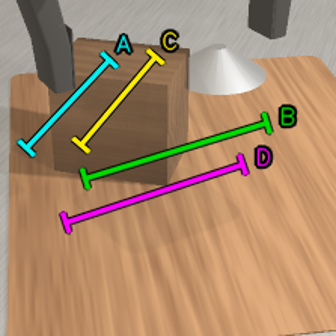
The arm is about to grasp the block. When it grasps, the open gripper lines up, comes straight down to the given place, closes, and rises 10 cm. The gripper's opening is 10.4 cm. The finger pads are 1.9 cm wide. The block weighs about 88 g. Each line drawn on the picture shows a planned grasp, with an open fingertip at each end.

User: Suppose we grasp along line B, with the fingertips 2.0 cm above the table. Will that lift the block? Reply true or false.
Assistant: false
